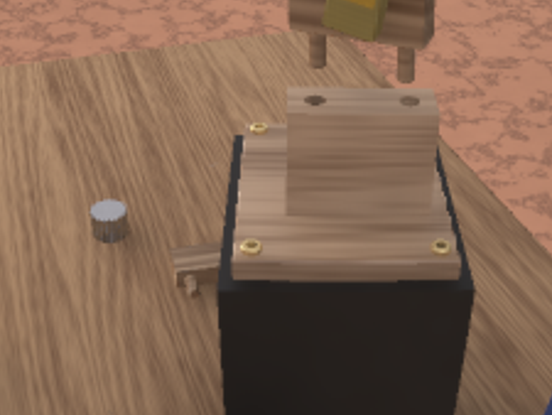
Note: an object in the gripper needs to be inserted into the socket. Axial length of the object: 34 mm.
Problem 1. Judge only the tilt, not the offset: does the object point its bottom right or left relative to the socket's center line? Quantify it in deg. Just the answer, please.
Right, 3 deg

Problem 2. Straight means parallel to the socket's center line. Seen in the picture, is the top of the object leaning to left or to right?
left

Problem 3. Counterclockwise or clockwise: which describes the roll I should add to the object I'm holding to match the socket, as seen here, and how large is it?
Counterclockwise, 24°.

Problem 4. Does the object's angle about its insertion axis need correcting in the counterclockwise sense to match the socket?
Yes.

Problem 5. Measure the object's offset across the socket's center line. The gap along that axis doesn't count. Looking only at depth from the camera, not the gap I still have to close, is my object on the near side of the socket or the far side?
It's on the far side.

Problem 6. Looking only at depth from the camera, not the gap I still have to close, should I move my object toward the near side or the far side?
Toward the near side.

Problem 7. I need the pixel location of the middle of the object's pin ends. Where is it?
(361, 73)

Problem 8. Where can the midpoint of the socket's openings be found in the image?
(362, 100)

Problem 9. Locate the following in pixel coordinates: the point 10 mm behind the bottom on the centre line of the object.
(361, 43)

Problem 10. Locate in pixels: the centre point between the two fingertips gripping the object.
(363, 16)

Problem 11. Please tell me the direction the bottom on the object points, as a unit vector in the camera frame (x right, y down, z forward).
[0.02, 0.91, 0.41]

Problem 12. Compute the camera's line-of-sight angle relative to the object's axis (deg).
63 deg

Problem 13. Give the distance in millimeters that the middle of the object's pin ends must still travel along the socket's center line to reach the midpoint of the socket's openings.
6.4 mm

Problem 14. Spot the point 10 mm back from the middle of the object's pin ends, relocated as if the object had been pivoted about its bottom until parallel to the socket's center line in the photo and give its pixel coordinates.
(362, 43)

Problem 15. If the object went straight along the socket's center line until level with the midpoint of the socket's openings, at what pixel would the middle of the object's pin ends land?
(360, 91)

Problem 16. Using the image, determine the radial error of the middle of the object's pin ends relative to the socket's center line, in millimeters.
6.0 mm
